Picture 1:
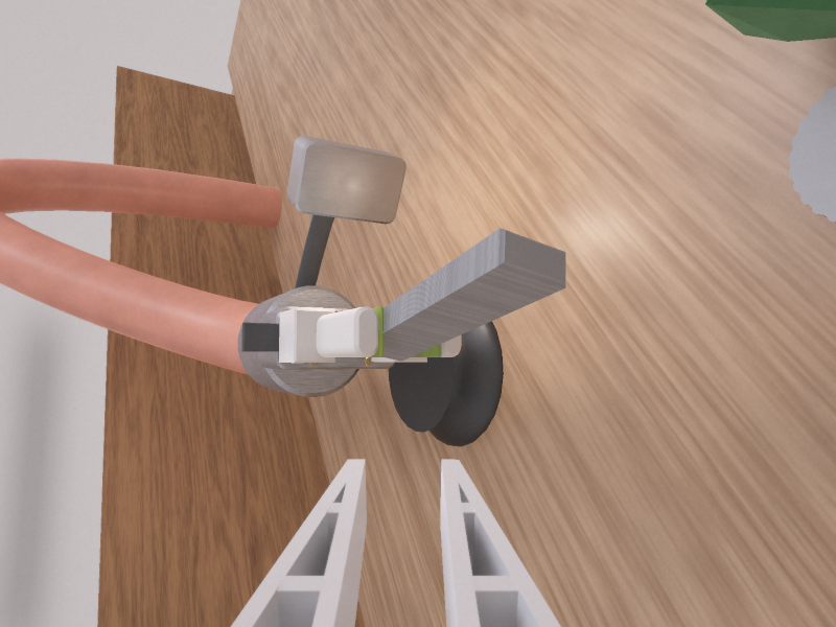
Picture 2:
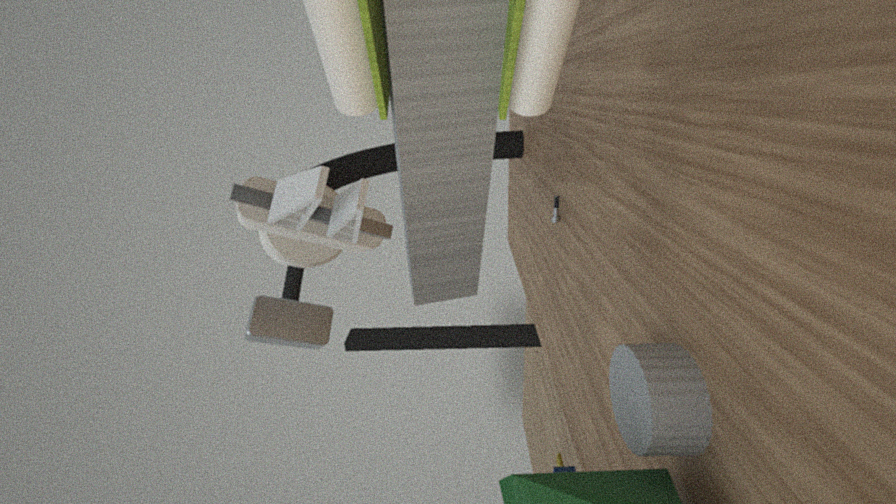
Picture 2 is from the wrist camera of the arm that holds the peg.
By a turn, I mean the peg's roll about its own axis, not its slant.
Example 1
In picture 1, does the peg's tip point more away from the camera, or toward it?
toward
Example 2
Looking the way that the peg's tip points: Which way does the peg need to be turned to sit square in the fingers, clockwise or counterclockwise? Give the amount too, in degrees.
clockwise, 12.1 degrees
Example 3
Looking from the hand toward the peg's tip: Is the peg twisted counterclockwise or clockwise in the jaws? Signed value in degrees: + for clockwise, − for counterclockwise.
-12.1
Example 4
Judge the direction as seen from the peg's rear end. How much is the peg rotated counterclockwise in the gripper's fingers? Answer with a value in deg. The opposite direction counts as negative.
12.1
